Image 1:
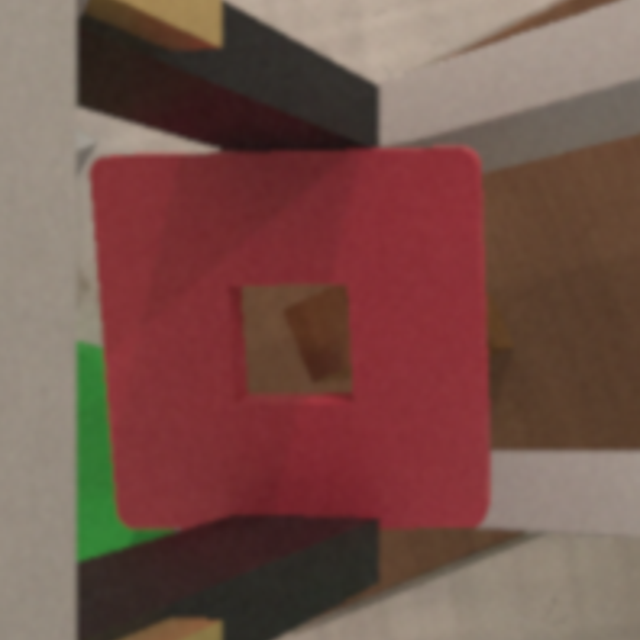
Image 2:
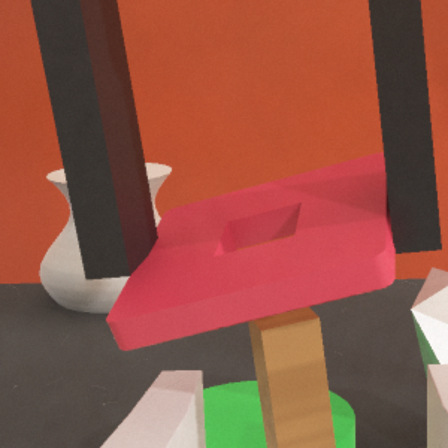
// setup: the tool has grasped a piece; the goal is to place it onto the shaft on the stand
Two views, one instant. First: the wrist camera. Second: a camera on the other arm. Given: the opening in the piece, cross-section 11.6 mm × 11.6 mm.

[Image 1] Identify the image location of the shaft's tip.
[332, 330]

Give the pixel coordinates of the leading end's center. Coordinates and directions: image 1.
[302, 336]

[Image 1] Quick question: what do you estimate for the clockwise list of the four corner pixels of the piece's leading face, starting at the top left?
[105, 154], [481, 145], [492, 513], [134, 515]

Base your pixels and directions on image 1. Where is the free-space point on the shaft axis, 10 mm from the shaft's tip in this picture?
[295, 330]

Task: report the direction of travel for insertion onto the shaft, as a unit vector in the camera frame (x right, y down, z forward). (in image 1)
[0.21, 0.00, 0.98]

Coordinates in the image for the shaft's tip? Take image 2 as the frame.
[282, 315]

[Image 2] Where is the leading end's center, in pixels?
[269, 256]

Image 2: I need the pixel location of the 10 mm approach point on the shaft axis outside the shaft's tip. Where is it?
[273, 249]

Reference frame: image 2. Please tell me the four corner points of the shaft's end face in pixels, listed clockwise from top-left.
[246, 312], [302, 300], [319, 317], [261, 331]

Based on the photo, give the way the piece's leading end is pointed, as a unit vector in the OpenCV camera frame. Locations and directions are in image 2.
[0.29, 0.87, 0.39]

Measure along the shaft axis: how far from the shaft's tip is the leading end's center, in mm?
9 mm

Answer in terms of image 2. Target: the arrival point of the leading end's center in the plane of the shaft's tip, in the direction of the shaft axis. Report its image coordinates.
[277, 316]

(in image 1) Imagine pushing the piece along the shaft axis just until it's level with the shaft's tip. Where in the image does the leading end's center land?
[335, 336]

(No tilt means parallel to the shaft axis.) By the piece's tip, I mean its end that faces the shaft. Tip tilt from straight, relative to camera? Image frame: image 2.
7° away from the camera.

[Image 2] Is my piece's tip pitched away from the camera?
Yes.

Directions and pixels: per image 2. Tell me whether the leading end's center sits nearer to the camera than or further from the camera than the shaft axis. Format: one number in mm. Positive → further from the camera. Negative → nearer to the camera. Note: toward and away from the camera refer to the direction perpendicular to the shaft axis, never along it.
0

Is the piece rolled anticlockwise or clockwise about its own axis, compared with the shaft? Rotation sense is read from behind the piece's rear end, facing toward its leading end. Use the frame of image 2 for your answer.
Clockwise

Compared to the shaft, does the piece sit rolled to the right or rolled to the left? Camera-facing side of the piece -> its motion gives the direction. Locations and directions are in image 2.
Left
